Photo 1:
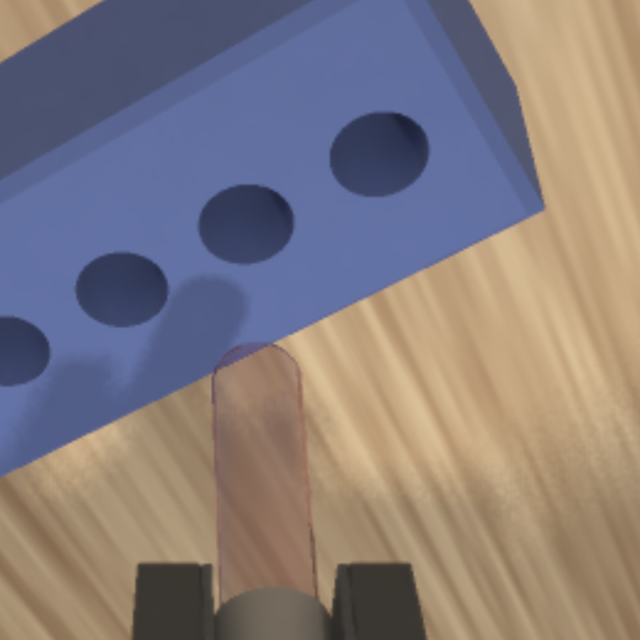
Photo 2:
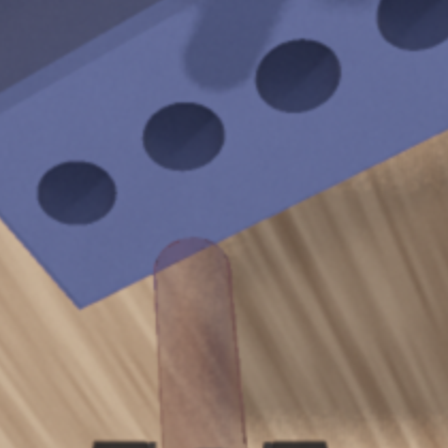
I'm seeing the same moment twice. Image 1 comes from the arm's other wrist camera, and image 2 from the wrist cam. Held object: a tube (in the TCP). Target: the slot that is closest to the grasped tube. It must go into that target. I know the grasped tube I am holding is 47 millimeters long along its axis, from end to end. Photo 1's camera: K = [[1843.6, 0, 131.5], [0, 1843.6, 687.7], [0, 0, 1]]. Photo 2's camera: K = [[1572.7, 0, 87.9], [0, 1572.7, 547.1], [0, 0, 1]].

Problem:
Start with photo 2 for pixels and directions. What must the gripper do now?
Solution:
It's lined up and straight, so guide it straight in.
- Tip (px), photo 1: (256, 373)
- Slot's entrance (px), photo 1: (246, 225)
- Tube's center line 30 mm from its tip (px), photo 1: (269, 606)
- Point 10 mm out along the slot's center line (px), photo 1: (250, 285)
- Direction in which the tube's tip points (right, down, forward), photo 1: [0.01, -0.77, 0.64]
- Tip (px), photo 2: (191, 264)
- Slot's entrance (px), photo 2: (183, 137)
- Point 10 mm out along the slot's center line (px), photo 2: (187, 189)
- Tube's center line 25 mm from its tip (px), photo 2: (203, 427)
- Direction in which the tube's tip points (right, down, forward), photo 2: [-0.01, -0.77, 0.64]
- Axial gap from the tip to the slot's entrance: 0.0232 m
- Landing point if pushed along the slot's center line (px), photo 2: (183, 137)
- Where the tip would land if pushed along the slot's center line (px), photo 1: (246, 225)
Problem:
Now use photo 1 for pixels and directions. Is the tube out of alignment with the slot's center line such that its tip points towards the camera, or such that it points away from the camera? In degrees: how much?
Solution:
0.0°
